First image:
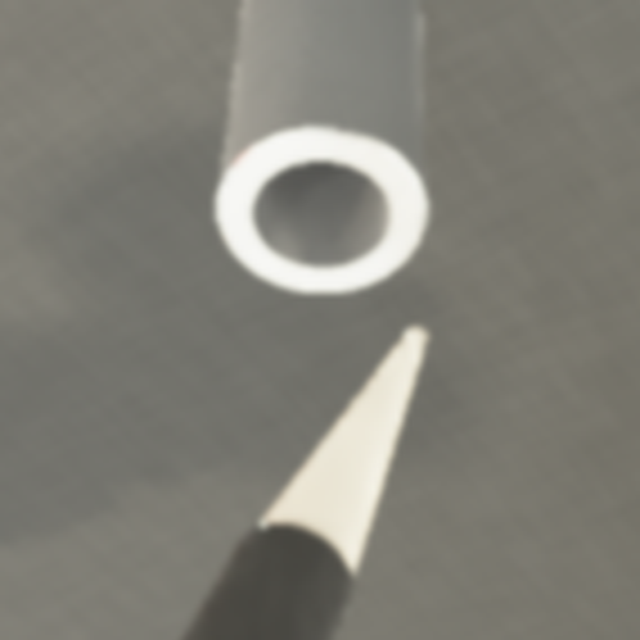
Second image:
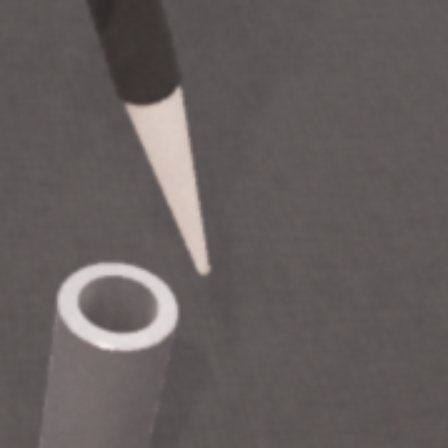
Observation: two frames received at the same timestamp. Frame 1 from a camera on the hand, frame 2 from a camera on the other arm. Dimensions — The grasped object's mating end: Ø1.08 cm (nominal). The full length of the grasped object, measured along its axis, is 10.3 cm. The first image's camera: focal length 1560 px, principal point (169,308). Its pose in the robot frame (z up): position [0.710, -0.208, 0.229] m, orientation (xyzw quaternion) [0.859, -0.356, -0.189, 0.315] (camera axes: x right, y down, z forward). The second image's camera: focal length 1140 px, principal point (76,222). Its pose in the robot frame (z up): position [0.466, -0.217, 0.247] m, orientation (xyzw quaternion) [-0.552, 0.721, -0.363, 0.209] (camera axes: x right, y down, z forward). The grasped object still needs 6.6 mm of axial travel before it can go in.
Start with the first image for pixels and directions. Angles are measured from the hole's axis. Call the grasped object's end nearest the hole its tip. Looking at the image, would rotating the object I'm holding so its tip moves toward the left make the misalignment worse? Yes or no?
No
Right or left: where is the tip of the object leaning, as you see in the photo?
right
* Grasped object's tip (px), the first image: (417,335)
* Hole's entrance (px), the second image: (118,303)
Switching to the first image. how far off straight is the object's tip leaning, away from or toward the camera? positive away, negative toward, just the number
+17°
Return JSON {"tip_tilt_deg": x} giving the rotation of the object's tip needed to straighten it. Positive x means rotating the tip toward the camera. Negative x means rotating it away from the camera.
{"tip_tilt_deg": 17}
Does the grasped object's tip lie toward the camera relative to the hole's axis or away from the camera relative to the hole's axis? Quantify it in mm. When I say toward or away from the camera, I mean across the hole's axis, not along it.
14 mm away
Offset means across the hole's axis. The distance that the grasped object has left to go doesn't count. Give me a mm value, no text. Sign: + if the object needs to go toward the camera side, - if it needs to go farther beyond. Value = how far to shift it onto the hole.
14
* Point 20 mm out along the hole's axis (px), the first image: (315,326)
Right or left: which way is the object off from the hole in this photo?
It's off to the right.
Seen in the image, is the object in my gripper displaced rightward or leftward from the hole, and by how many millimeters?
Rightward, 12 mm
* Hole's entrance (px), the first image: (321,216)
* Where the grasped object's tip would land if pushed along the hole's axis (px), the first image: (416,300)
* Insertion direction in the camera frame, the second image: [-0.10, 0.75, 0.65]
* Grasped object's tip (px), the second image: (203,270)
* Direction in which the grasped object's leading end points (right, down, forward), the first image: [0.36, -0.42, 0.84]
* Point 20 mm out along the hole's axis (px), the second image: (130,233)
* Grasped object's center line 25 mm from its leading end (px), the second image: (180,190)
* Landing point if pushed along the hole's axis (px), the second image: (198,292)
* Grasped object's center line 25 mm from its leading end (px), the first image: (367,432)
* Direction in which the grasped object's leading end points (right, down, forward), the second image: [0.26, 0.66, 0.70]
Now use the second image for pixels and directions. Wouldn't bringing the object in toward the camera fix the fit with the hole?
Yes
